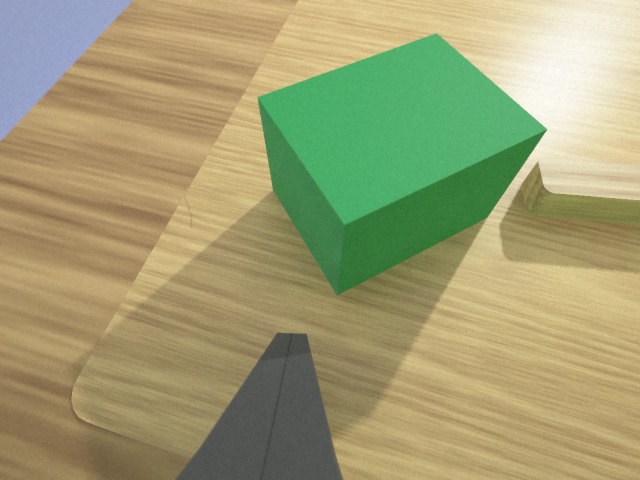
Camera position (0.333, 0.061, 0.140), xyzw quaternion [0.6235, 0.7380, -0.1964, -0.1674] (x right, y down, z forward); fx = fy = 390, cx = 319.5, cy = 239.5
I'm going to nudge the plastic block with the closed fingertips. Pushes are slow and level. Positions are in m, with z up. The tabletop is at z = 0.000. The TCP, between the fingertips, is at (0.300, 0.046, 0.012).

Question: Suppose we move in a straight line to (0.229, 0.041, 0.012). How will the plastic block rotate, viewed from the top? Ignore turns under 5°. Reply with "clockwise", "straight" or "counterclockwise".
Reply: clockwise

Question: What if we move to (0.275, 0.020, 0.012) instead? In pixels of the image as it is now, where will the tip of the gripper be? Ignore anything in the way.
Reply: (236, 262)

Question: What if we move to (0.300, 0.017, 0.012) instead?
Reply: (206, 329)

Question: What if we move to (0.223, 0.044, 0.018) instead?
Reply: (322, 154)

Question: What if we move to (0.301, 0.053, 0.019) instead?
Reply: (309, 344)
